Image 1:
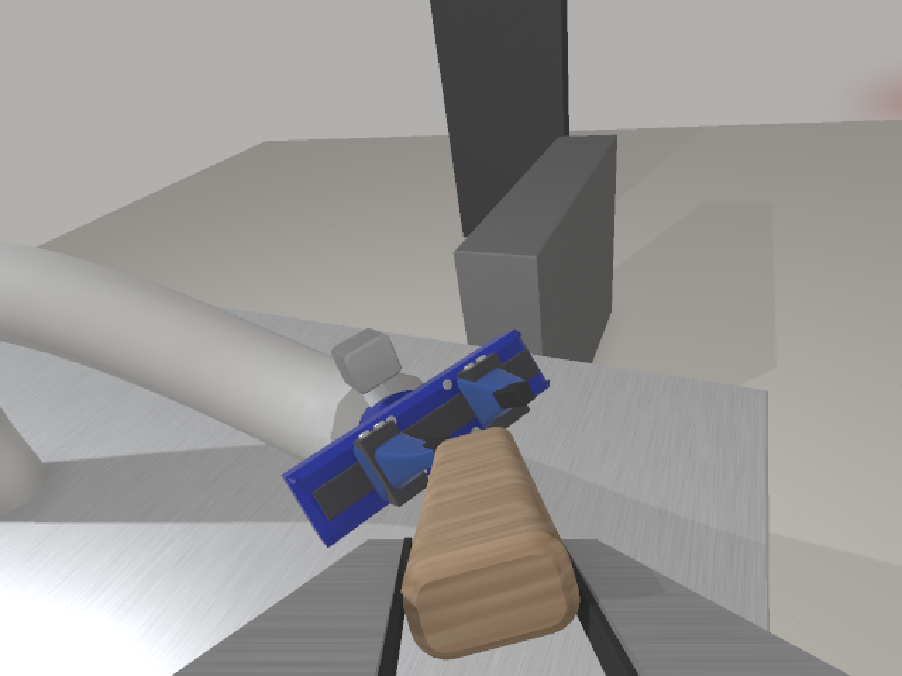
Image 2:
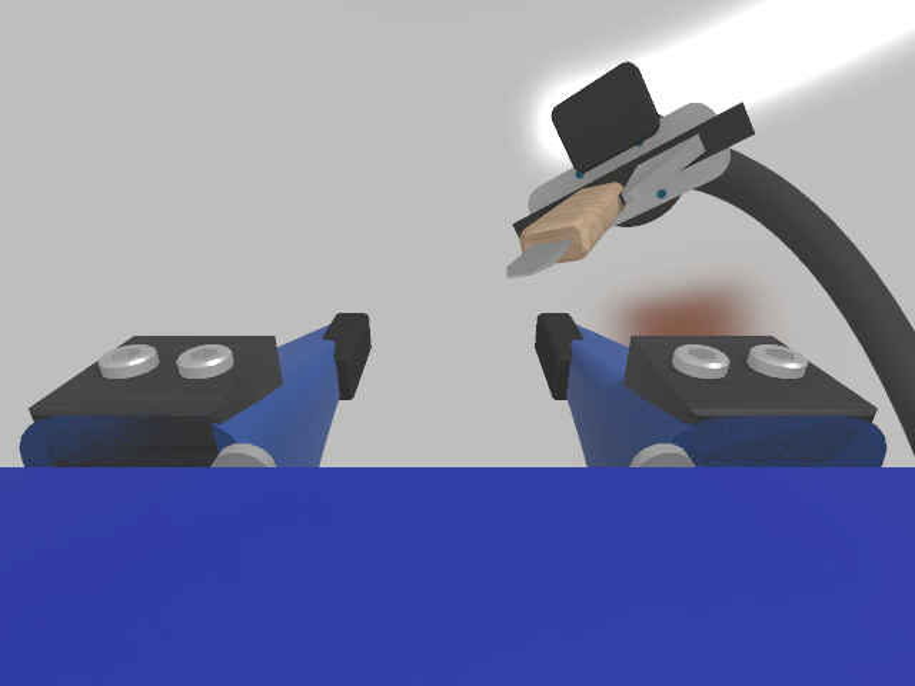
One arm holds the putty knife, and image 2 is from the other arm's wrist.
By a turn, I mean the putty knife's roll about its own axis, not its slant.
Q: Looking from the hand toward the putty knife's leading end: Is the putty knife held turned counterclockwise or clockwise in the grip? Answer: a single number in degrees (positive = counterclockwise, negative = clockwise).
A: +16
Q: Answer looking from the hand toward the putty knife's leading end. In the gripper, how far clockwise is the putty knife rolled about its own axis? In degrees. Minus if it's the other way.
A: -16
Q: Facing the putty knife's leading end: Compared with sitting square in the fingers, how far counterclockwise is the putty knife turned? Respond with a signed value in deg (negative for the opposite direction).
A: -16
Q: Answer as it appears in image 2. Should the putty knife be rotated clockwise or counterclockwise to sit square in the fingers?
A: counterclockwise
